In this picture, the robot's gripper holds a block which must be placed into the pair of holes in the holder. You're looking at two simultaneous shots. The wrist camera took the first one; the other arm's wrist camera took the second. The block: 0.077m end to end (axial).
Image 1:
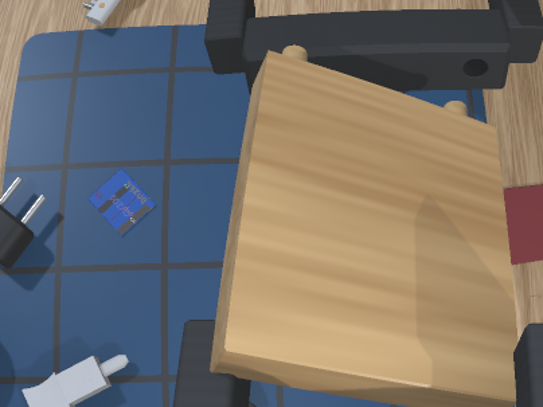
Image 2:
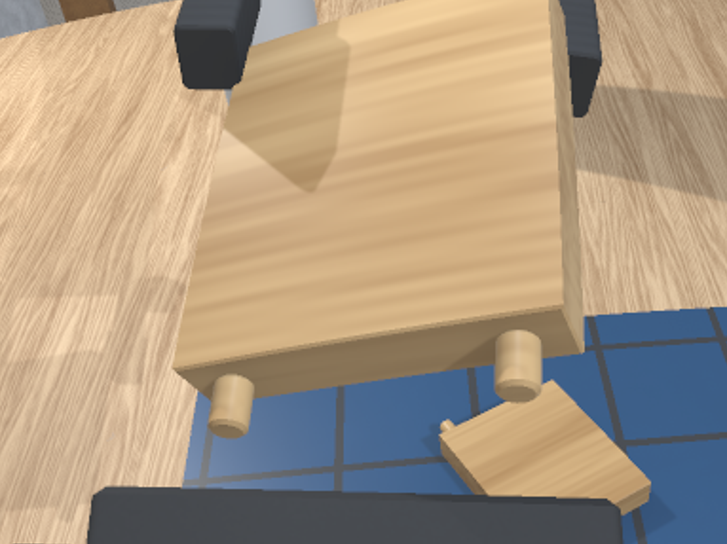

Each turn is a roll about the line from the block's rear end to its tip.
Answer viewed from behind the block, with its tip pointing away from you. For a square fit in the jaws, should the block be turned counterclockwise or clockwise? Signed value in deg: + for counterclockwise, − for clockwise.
25.3
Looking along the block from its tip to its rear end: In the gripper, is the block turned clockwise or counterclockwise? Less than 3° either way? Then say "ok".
counterclockwise
